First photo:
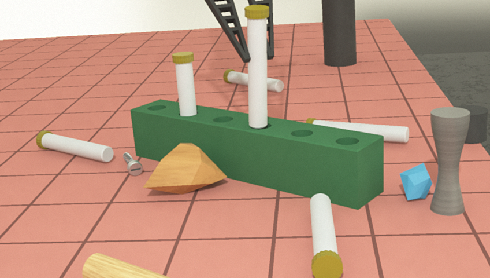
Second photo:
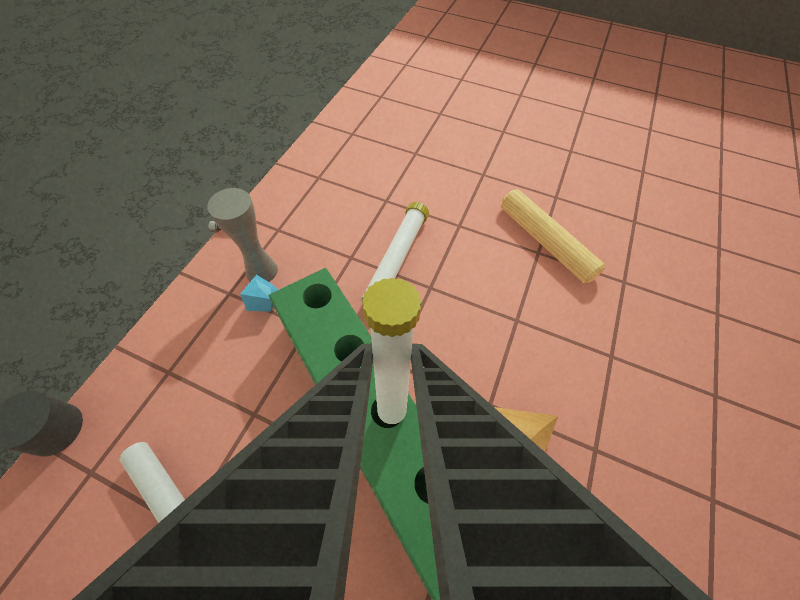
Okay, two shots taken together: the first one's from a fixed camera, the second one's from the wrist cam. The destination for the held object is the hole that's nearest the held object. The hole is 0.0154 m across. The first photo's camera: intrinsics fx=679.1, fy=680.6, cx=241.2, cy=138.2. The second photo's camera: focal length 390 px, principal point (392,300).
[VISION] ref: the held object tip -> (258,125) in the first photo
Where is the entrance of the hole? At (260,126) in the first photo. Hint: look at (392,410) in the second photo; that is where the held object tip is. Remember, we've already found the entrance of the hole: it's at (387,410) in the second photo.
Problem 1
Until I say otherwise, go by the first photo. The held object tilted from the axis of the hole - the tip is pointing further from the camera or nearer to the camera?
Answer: further
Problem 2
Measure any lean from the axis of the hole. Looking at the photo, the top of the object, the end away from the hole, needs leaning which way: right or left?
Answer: left
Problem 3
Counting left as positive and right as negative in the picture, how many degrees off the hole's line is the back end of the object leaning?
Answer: -3°
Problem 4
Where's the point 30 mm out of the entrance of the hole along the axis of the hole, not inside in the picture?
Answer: (258,85)
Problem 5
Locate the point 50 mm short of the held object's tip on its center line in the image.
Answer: (257,58)
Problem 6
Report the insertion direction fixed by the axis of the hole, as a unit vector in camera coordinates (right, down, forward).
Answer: [0.07, 0.95, 0.32]
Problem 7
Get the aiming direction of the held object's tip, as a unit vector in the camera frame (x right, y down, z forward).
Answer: [0.02, 0.92, 0.40]
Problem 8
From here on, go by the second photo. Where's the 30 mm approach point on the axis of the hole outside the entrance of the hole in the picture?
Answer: (388,391)
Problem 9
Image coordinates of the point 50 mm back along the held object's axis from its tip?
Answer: (392,359)
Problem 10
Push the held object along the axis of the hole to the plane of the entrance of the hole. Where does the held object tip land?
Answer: (391,411)
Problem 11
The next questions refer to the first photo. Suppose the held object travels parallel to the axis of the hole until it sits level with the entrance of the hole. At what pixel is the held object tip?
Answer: (258,126)
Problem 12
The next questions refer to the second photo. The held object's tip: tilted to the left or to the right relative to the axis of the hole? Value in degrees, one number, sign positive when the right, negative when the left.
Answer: +1
